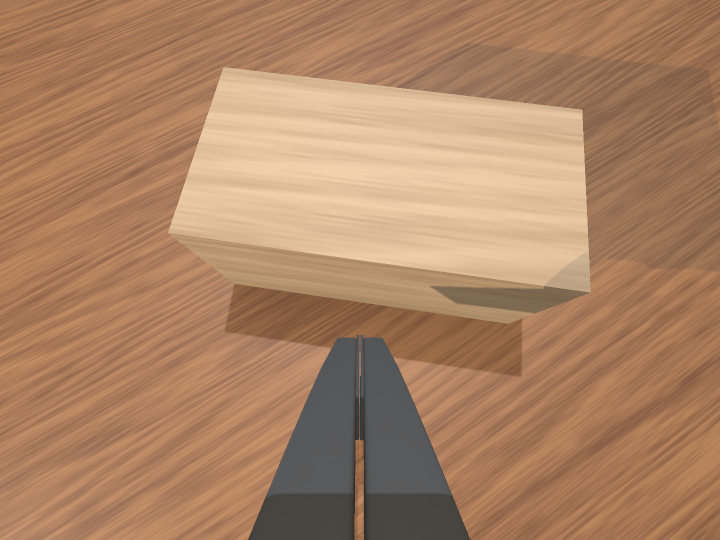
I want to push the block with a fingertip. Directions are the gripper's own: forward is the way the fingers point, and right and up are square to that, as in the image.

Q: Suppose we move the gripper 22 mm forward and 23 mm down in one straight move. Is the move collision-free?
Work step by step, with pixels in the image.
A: Path of the gripper's tip: (359, 355) to (359, 361)
Height above the table: 47 mm to 15 mm
Nothing is in the way.
Answer: Yes.

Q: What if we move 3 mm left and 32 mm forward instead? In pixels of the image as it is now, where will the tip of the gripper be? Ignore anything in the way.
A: (350, 291)

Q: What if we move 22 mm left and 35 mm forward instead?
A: (299, 287)

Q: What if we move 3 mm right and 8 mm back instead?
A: (372, 376)

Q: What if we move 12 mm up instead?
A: (360, 322)

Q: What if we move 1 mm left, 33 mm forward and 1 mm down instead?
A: (356, 291)

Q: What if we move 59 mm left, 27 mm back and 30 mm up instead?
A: (3, 331)

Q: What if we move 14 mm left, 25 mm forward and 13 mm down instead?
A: (320, 333)

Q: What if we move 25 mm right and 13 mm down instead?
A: (444, 390)
